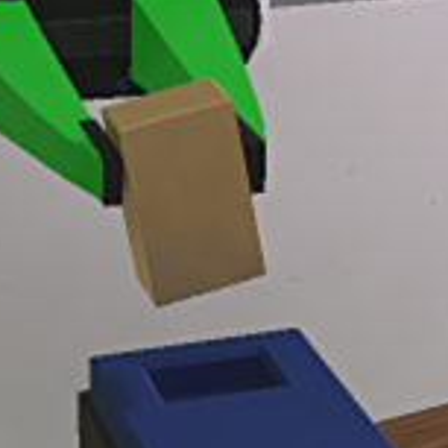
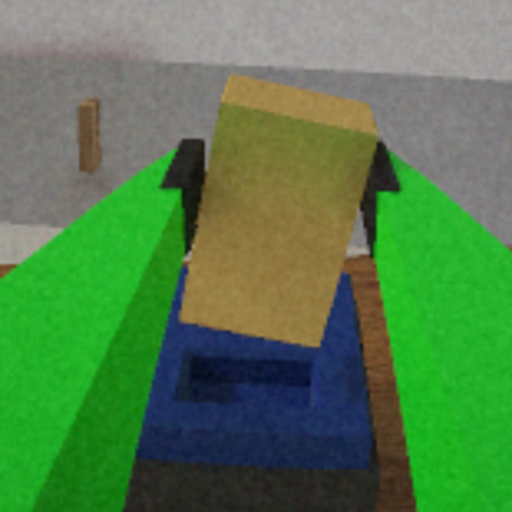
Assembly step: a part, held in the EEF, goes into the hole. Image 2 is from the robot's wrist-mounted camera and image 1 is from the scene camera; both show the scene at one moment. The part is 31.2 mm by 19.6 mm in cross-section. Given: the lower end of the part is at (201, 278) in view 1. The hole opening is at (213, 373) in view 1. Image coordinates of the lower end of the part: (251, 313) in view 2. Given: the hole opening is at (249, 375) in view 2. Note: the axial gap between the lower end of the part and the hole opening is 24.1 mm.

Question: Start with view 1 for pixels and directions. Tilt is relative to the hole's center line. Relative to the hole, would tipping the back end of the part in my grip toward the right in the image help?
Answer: Yes
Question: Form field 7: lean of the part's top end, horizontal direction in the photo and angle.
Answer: Left, 10°
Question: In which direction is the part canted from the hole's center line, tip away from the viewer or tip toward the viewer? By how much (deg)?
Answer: 2 deg away
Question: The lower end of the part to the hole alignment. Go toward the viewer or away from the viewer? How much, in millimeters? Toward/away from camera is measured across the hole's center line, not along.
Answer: 8 mm toward
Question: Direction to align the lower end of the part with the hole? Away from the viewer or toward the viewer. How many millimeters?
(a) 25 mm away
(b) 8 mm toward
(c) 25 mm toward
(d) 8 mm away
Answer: b
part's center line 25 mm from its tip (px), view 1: (184, 194)
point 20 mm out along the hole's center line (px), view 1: (212, 305)
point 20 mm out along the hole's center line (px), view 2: (251, 309)
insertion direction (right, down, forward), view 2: [-0.05, 0.95, 0.32]
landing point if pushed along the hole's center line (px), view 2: (249, 396)
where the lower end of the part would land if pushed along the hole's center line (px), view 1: (202, 359)
